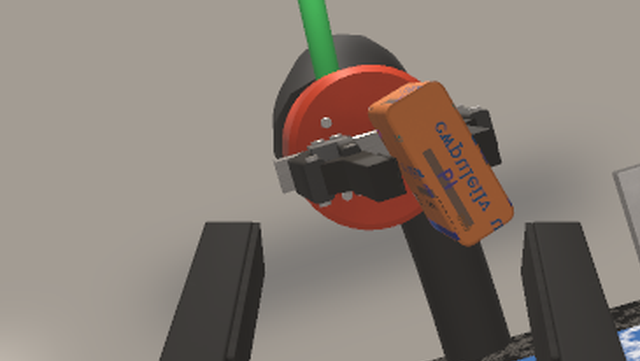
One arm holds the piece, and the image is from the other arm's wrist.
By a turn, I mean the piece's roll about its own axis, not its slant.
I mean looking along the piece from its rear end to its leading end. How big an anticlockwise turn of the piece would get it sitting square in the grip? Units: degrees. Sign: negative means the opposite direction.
15

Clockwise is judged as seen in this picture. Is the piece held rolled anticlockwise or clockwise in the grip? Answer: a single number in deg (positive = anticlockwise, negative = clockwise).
15
